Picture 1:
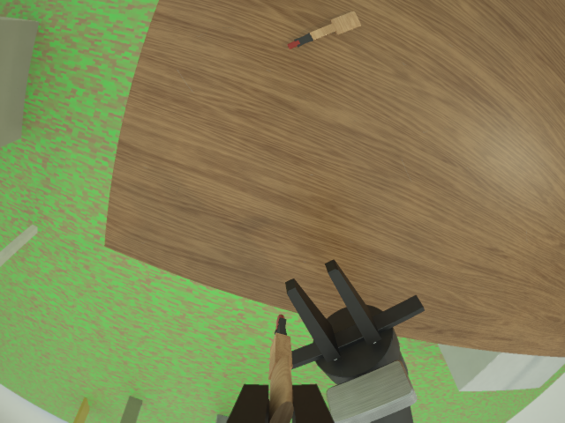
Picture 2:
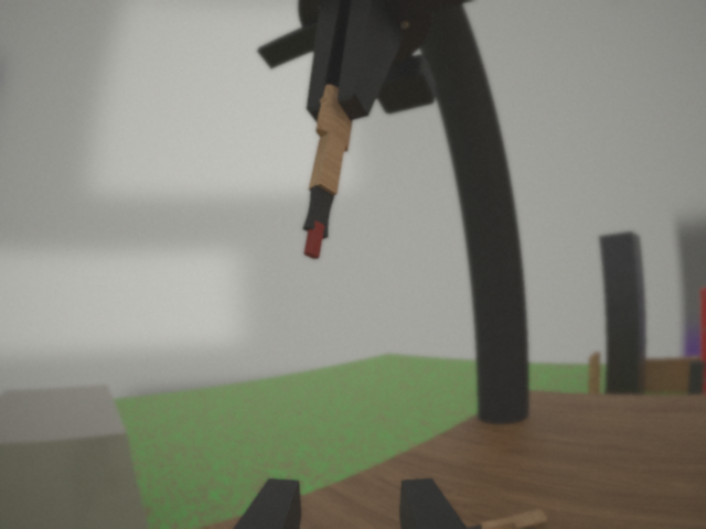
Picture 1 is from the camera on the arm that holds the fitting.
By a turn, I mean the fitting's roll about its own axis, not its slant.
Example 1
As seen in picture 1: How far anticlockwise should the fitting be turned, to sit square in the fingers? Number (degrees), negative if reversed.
17
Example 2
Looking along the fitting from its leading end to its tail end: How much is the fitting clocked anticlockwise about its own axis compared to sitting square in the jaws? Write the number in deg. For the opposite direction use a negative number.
17
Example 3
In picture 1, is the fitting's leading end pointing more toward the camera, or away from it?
away
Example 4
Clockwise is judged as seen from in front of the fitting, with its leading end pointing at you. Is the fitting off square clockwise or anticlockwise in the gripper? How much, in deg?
anticlockwise, 17°
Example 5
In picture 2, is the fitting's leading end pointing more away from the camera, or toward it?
toward
